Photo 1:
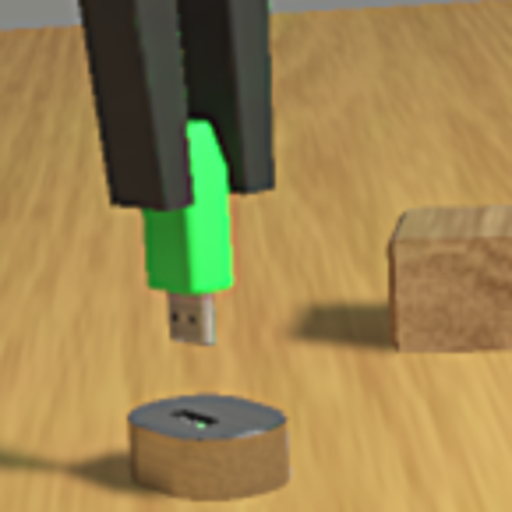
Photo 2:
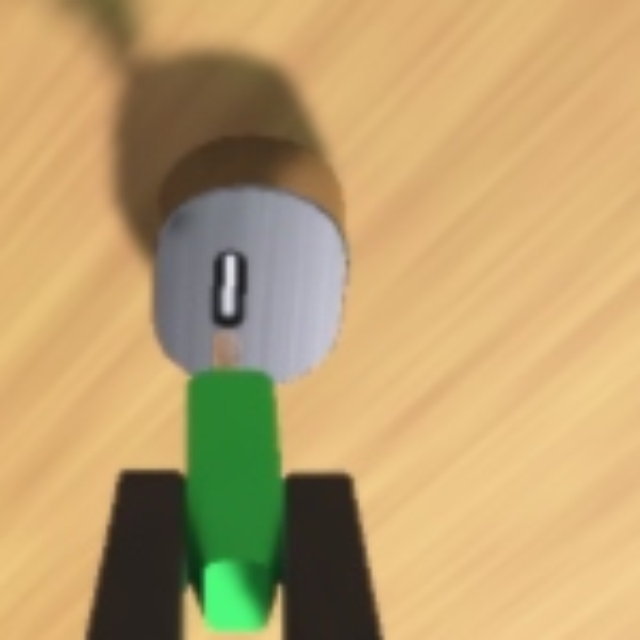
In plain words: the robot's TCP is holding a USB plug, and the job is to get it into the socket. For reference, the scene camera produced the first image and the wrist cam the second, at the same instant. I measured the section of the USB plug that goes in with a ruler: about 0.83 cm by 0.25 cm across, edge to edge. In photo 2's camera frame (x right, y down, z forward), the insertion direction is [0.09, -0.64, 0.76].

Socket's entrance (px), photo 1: [194, 417]
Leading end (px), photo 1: [192, 342]
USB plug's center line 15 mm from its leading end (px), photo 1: [185, 225]
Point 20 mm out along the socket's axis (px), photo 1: [185, 265]
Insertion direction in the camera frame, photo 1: [0.06, 0.96, 0.29]
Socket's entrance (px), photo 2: [229, 290]
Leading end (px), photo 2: [227, 368]
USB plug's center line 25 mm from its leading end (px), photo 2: [236, 569]
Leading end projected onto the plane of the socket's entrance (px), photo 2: [228, 296]
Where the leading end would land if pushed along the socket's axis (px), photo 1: [197, 418]
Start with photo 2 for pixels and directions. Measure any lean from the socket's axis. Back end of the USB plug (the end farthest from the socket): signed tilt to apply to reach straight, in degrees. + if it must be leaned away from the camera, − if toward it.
3°
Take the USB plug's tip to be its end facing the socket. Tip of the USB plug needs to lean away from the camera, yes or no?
No
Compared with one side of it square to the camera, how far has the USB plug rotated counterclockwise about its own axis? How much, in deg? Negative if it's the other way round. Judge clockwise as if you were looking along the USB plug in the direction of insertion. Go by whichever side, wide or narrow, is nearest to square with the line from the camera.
-2
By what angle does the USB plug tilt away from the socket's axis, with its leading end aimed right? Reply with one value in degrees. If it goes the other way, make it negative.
-2
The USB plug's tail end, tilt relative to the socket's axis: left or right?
Right
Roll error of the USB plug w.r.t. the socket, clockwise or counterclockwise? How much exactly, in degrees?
Counterclockwise, 2°
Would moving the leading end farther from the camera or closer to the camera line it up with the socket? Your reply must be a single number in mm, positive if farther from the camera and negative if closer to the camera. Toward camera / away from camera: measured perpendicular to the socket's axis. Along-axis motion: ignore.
-0.7
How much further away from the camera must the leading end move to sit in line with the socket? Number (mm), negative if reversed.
-0.7
